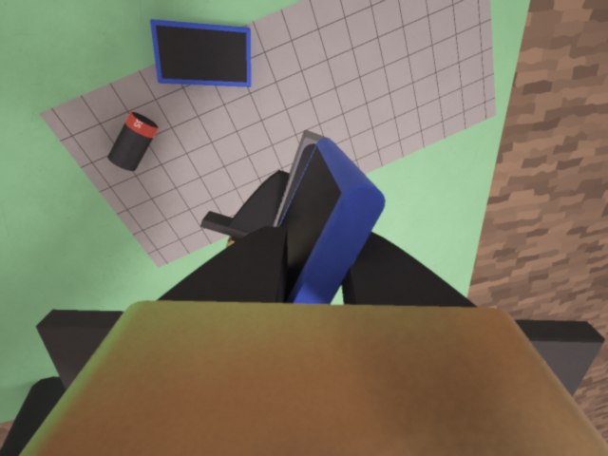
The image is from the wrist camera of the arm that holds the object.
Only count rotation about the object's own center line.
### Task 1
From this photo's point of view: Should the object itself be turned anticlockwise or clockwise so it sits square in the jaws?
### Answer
anticlockwise

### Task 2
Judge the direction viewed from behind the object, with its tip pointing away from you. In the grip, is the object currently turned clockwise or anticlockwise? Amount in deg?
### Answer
clockwise, 24°

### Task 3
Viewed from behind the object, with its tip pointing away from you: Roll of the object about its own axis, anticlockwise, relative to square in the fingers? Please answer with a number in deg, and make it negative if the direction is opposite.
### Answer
-24
